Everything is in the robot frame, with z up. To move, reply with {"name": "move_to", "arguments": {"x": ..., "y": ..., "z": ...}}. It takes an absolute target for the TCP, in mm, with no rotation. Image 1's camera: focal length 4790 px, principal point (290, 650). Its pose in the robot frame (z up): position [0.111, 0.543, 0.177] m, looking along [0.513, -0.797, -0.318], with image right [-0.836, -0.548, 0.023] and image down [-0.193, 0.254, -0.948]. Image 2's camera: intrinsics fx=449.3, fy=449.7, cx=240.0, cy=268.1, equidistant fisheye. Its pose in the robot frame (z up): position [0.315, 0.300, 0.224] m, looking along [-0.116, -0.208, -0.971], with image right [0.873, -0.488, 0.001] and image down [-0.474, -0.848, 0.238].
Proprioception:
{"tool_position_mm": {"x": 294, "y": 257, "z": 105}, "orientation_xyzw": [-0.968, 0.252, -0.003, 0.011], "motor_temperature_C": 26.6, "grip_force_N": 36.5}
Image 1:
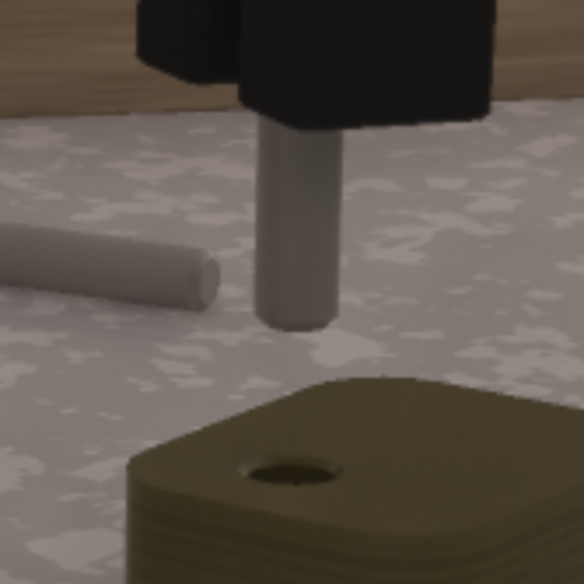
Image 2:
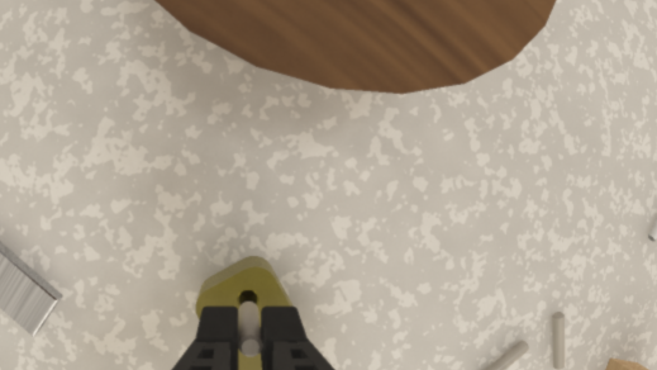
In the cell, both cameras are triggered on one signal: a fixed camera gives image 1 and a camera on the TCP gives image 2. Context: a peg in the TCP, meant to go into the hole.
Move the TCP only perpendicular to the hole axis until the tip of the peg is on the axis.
{"name": "move_to", "arguments": {"x": 294, "y": 257, "z": 105}}
